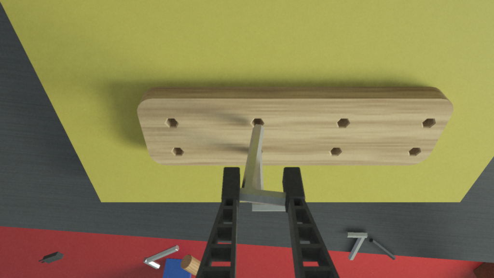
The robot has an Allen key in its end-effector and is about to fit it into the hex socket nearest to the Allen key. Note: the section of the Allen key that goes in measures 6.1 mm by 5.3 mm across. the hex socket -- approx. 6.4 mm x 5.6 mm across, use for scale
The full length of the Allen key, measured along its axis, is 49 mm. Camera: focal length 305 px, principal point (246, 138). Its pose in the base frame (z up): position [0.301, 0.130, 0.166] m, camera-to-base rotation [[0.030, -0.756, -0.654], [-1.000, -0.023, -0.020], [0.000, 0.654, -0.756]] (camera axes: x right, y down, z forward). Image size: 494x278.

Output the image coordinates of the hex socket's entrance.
(257, 123)

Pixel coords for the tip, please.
(258, 127)

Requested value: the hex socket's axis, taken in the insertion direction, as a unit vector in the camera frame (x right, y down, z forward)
[0.00, -0.65, 0.76]

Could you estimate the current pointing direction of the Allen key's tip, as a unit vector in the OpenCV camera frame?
[0.13, -0.65, 0.75]

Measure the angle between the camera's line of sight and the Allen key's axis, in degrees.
39

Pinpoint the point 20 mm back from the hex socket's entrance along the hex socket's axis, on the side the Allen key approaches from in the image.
(258, 148)

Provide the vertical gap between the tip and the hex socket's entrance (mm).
3

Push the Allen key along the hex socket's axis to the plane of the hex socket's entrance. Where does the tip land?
(258, 124)

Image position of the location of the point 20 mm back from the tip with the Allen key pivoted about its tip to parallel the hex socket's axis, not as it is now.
(259, 153)

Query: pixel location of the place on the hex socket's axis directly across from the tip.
(257, 127)

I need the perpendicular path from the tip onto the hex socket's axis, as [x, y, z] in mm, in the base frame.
[0.5, 0.7, 0.0]

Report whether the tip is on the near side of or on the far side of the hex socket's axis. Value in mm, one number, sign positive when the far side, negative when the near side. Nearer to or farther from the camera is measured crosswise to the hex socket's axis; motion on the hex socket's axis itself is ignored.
1

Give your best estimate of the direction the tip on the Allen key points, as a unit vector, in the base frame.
[0.01, -0.13, -0.99]

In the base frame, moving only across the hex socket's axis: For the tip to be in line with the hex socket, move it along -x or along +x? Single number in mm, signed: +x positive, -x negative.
0

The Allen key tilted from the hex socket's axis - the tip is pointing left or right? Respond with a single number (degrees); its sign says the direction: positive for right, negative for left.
8

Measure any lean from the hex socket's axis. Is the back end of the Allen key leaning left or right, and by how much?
Left, 8°

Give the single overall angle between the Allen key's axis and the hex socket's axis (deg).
8
